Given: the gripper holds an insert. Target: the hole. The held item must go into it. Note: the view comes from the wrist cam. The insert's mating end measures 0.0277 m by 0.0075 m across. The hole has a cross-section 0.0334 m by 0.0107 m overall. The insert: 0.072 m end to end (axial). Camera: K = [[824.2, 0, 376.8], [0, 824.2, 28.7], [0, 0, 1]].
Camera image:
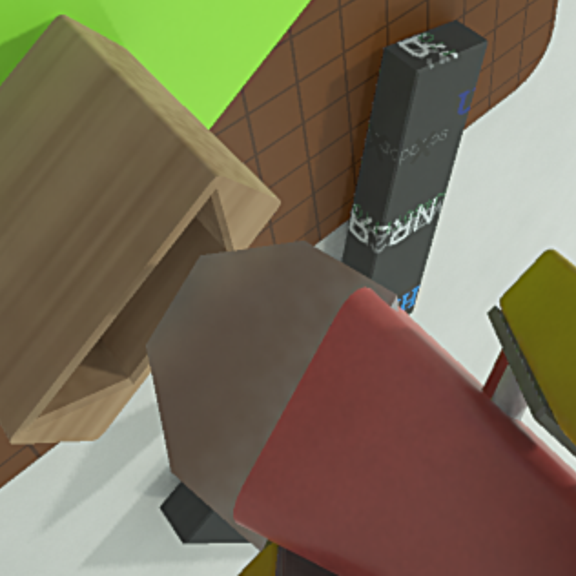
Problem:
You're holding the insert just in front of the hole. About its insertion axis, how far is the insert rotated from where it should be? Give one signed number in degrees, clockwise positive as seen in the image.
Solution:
+6°

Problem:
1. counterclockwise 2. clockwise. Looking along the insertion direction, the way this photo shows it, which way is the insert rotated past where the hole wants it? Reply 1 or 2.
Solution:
2

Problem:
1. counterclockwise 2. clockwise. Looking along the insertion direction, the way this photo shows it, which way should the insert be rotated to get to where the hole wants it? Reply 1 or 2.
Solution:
1

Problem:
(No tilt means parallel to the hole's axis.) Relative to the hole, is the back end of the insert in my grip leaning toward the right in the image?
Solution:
Yes

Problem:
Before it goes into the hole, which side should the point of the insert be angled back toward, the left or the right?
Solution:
It should be angled back toward the right.

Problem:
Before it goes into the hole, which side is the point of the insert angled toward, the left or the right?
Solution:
It's angled toward the left.

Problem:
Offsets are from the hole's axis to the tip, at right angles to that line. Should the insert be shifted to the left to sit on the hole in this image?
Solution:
Yes

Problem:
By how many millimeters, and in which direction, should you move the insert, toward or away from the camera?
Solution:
1.2 mm away from the camera

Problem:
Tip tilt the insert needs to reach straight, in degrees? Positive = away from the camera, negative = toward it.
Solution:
-5°

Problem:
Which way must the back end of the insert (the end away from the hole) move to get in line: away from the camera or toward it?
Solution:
Away from the camera
